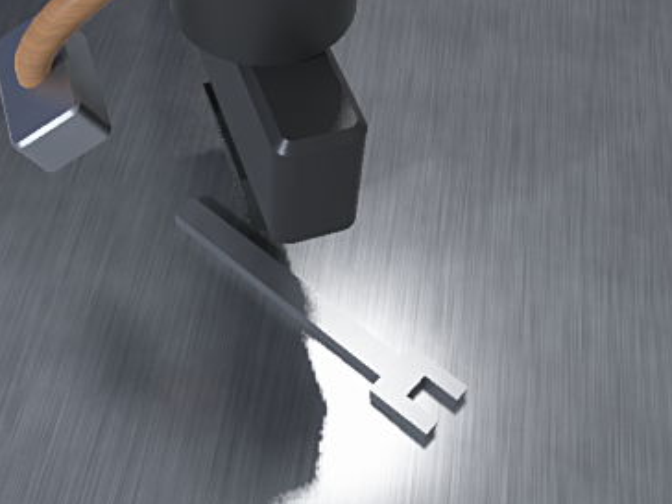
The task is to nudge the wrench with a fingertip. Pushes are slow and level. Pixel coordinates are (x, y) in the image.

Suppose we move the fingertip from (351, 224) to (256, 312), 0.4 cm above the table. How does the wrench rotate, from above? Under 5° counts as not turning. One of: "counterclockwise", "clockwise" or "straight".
counterclockwise
